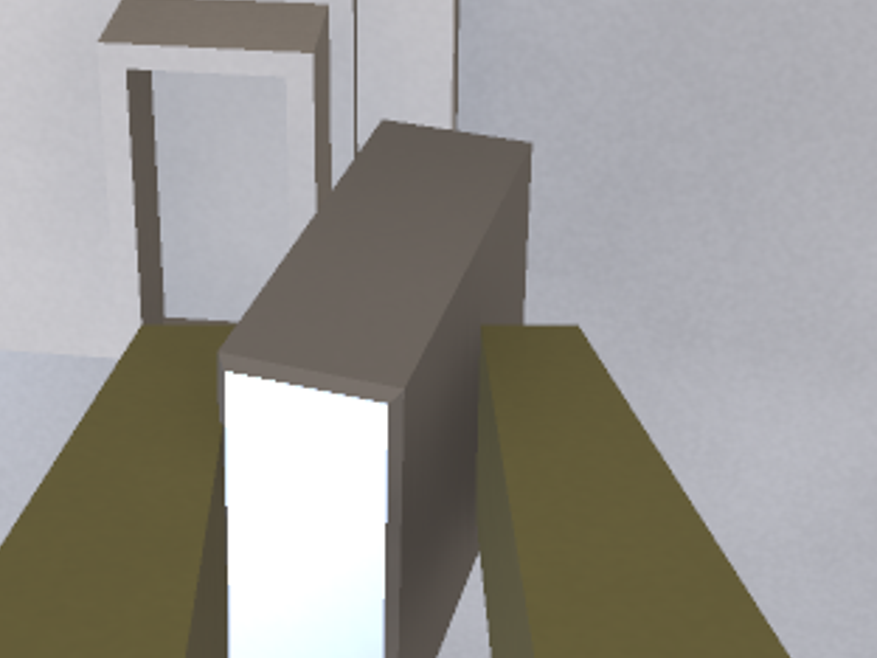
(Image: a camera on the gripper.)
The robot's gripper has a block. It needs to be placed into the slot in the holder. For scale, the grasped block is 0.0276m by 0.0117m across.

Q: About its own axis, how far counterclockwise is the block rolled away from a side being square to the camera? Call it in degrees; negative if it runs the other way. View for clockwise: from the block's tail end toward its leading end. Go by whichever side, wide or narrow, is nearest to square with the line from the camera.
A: 22
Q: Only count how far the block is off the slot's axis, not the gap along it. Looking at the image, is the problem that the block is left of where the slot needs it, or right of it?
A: It's right of it.
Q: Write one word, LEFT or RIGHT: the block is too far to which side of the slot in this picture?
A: RIGHT
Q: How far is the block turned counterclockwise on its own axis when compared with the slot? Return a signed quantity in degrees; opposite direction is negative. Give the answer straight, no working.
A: 0
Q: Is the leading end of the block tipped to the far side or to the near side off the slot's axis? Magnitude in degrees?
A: 0 degrees
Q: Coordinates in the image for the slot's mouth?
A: (212, 230)
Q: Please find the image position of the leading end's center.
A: (453, 285)
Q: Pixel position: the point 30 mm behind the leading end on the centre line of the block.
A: (328, 525)
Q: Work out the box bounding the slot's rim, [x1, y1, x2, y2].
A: [125, 68, 293, 382]
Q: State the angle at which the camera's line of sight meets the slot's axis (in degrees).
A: 34 degrees
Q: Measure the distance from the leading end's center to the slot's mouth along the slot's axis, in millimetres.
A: 4.4 mm
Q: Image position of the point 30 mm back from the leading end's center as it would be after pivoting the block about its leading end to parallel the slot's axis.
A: (418, 555)
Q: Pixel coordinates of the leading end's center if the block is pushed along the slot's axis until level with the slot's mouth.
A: (457, 254)
